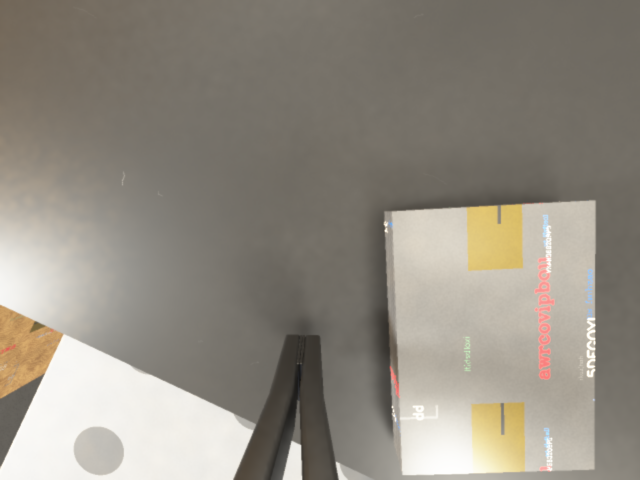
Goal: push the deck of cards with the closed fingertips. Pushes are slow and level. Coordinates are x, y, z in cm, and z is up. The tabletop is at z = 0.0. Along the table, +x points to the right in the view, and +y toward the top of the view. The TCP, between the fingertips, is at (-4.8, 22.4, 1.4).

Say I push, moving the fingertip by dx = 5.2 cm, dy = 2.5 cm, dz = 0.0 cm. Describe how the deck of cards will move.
It slides, and turns clockwise by about 15° (seen from above).

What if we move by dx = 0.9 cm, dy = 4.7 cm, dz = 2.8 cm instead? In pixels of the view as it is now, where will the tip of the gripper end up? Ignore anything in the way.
(326, 234)

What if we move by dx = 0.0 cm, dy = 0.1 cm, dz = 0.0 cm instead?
(303, 349)
